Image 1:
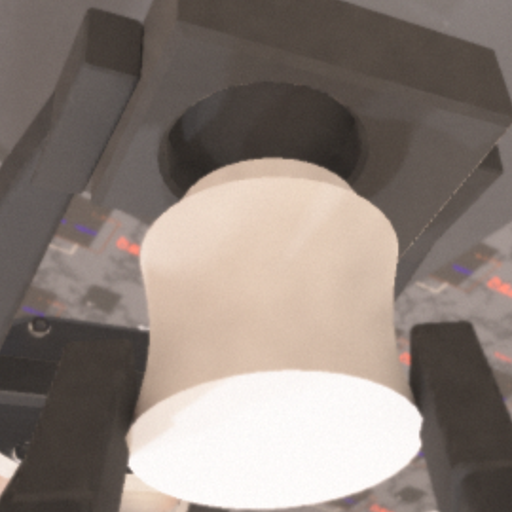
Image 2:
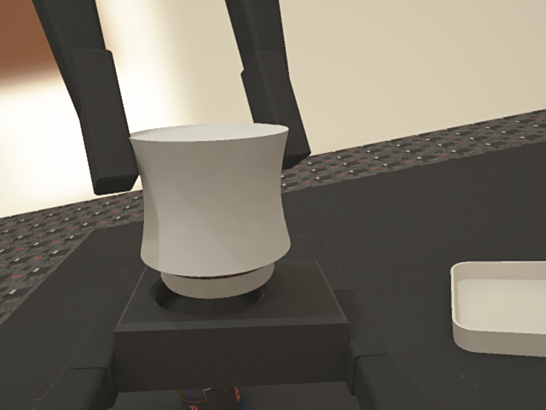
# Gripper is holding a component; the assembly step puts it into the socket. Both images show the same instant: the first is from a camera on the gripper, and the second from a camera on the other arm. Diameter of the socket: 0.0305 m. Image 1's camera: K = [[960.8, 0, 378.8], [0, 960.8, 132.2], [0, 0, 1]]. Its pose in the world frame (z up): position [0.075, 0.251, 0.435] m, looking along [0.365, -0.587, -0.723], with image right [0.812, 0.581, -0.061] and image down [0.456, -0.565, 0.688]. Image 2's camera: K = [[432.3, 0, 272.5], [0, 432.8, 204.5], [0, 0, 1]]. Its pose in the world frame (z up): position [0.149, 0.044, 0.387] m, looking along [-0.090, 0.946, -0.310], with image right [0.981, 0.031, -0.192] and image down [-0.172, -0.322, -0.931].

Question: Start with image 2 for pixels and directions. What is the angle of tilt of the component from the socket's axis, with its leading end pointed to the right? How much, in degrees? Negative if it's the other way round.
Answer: 2
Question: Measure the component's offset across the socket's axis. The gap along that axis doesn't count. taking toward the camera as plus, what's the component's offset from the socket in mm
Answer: +6.2 mm
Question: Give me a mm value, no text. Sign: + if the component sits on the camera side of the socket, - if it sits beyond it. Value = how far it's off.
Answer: 6.2
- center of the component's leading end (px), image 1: [270, 218]
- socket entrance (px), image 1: [265, 158]
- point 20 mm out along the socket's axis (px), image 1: [274, 263]
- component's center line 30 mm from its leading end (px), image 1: [275, 395]
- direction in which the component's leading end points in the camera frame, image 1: [-0.10, -0.72, 0.68]
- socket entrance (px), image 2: [209, 286]
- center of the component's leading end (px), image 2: [218, 272]
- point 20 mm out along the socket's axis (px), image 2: [207, 218]
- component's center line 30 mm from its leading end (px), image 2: [211, 160]
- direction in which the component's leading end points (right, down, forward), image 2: [0.03, 0.96, 0.27]
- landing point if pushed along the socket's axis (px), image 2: [219, 296]
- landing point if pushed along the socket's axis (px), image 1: [267, 186]
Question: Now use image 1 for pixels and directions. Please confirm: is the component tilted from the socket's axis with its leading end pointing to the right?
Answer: yes
